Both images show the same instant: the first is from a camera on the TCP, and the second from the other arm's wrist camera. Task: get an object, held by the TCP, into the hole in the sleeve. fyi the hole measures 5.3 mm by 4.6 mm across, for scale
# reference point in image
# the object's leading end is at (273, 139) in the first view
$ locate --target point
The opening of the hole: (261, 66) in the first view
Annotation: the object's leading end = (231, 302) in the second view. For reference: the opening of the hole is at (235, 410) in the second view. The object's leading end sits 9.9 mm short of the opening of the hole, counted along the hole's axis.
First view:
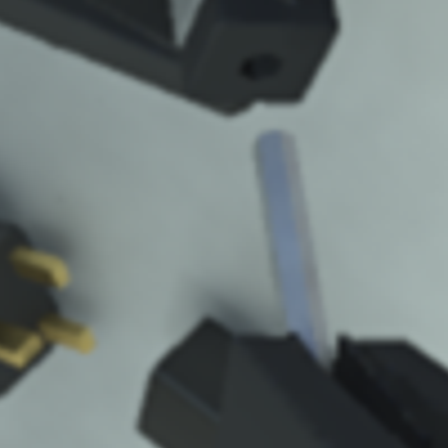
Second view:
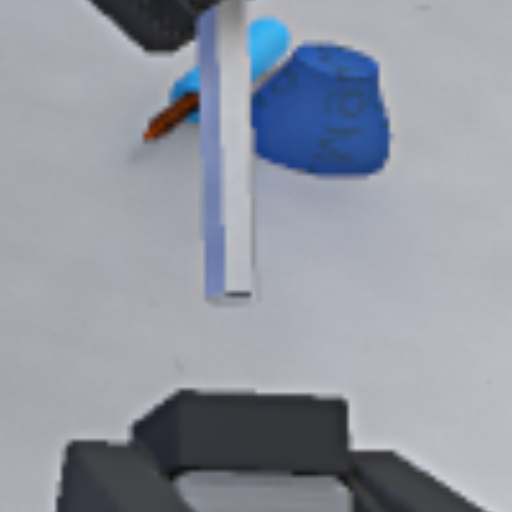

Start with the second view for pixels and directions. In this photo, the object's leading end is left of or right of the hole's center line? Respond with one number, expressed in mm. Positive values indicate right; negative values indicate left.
0
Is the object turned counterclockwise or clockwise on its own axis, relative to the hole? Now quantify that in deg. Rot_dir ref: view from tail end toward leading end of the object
Hard to tell from this view: somewhere between 13° clockwise and 16° counterclockwise. I'd look again from closer, or from another side.
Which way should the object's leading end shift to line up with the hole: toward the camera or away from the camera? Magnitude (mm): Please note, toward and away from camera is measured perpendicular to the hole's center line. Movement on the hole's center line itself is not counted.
0 mm
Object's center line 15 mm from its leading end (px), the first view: (291, 255)
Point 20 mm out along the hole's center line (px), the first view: (285, 216)
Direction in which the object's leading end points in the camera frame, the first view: [-0.01, -0.88, 0.48]
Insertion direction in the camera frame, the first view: [-0.01, -0.88, 0.48]
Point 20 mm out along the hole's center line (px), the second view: (228, 194)
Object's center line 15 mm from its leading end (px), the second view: (226, 143)
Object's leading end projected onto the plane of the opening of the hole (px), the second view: (235, 410)
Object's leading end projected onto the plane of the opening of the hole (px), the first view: (261, 66)
